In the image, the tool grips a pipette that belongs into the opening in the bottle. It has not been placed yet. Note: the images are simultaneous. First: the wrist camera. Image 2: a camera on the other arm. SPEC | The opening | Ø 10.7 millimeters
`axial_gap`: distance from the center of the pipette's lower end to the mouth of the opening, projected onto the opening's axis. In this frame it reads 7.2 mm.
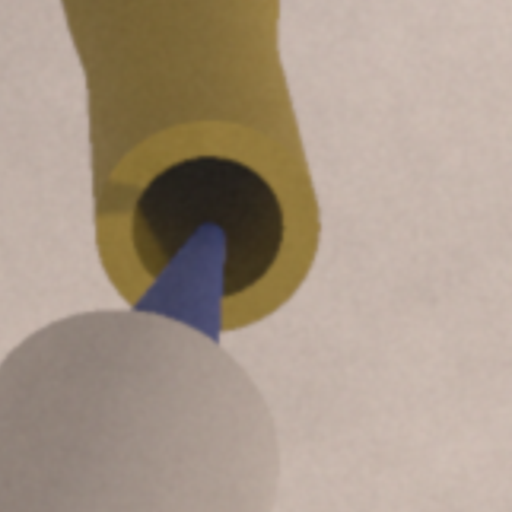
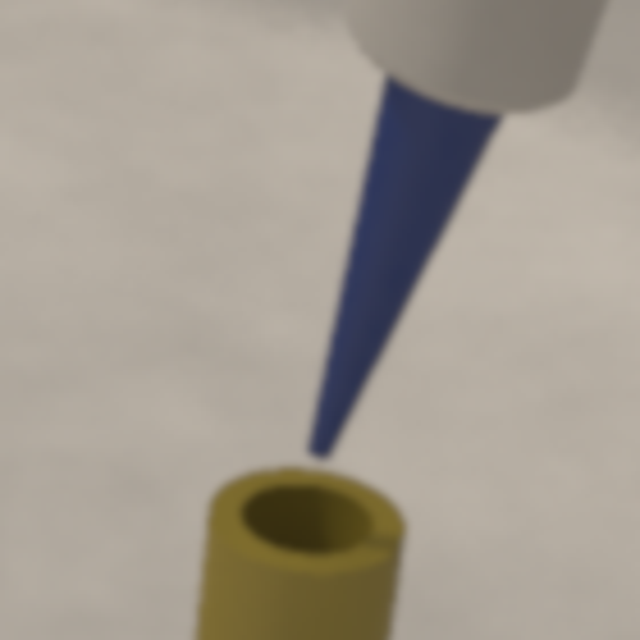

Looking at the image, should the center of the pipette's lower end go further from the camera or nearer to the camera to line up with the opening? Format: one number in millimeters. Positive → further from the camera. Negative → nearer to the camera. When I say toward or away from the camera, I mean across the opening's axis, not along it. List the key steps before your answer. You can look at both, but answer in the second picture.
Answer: The second picture: tip at [318, 453], opening at [307, 518]
The first picture: tip at [209, 238], opening at [207, 228]
Let g be the gap along the axis, d the offset away from the second picture's camera, and s the offset to the right in the second picture
s ≈ 0.3 mm
In the second picture it looks 5.2 mm out along the axis: 0.85 g + 0.52 d = 5.2
In the first picture it looks 0.7 mm out along the axis: 0.34 g + 0.93 d - 0.15 s = 0.7
Solving: g = 7.2 mm, d = -1.8 mm
=> 1.8
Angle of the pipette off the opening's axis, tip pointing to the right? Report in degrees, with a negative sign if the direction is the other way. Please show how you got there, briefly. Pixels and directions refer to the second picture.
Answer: Tip at [318, 453]
30 mm back along its center line: [436, 119]
If it were straight, that would be at [361, 105]
The difference has a component of 76.1 px to the right
At about 13.55 px/mm, that's 76.1 / 13.55 = 5.6 mm
Its rear end leans asin(5.6 / 30) = 11° that way, so its tip points to the left
=> -11
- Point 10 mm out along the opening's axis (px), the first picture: [215, 278]
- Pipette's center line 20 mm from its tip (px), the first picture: [166, 348]
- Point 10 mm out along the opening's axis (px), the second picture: [320, 410]
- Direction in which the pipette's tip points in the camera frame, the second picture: [-0.26, 0.81, 0.52]
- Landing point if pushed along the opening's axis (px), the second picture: [309, 531]
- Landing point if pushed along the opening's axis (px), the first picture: [204, 202]
